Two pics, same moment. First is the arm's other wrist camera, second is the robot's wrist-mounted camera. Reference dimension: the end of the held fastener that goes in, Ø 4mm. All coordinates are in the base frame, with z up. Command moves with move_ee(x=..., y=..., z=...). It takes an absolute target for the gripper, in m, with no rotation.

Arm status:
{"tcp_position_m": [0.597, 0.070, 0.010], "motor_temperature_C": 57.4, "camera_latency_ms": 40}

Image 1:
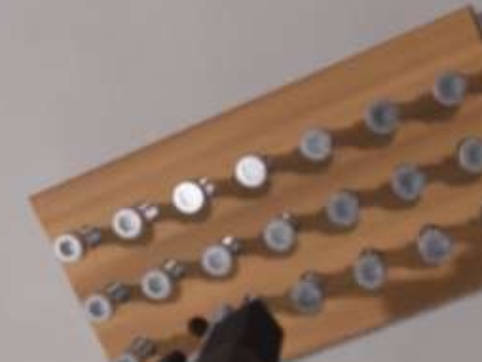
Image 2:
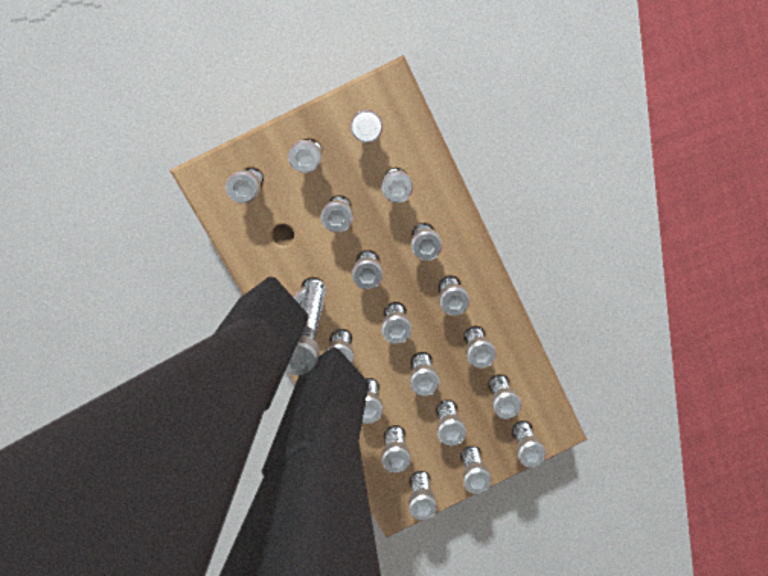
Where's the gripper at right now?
[0.597, 0.070, 0.010]

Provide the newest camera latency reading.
40 ms

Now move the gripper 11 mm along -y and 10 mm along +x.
move_ee(x=0.607, y=0.059, z=0.010)
